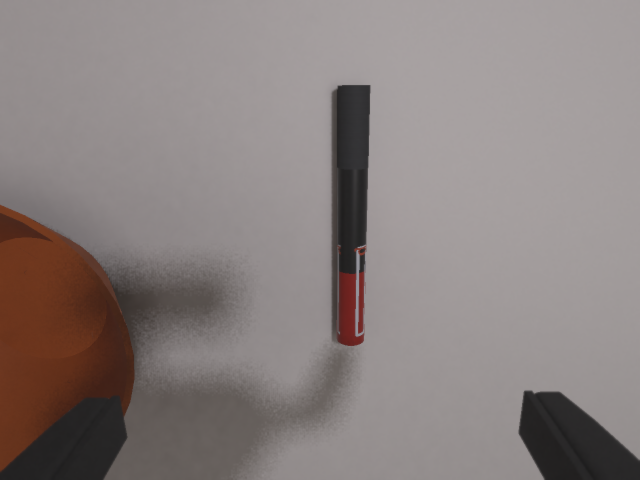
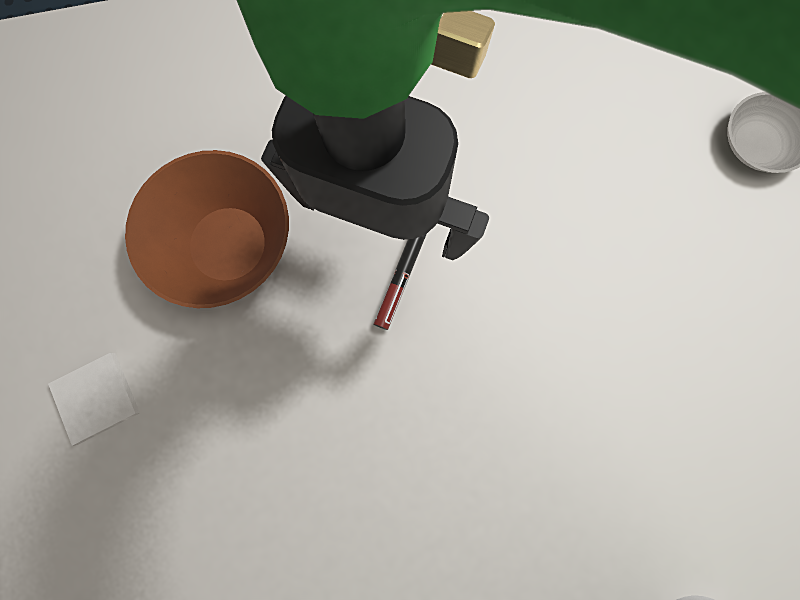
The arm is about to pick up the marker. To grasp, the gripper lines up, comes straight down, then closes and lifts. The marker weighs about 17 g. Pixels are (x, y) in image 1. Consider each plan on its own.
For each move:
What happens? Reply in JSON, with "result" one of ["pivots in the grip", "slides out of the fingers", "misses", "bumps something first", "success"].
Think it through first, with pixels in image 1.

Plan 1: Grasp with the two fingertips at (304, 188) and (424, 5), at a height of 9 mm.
Way in: clear.
The fingers overlap it by 7 mm from their tips.
They meet a corner or a slope.
That's too steep for friction to hold.
Answer: {"result": "slides out of the fingers"}

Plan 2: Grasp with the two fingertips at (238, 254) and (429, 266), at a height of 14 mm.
Way in: clear.
The fingers overlap it by 3 mm from their tips.
They meet a corner or a slope.
That's too steep for friction to hold.
Answer: {"result": "slides out of the fingers"}

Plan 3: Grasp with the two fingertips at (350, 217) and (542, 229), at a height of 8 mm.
Way in: a finger hits the marker at (351, 209).
Answer: {"result": "bumps something first"}

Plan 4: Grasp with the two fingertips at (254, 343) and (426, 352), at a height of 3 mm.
Way in: clear.
Between the pads: nothing. They close 3 mm to the side of it.
Answer: {"result": "misses"}

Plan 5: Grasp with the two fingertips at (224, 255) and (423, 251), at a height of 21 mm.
Way in: clear.
Between the pads: nothing. They close 5 mm short of it.
Answer: {"result": "misses"}
